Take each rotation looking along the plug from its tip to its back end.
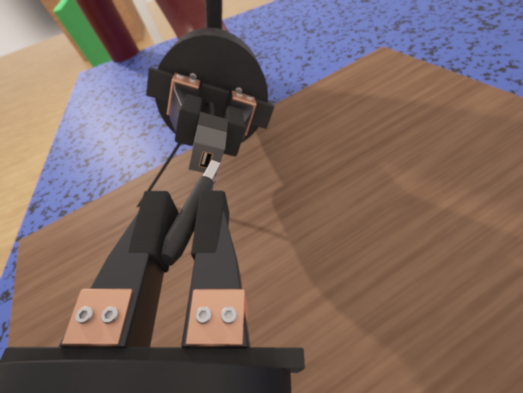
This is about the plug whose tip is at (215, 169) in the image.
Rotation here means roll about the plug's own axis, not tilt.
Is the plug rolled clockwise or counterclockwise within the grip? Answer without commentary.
Counterclockwise

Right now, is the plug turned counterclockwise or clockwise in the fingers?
Counterclockwise
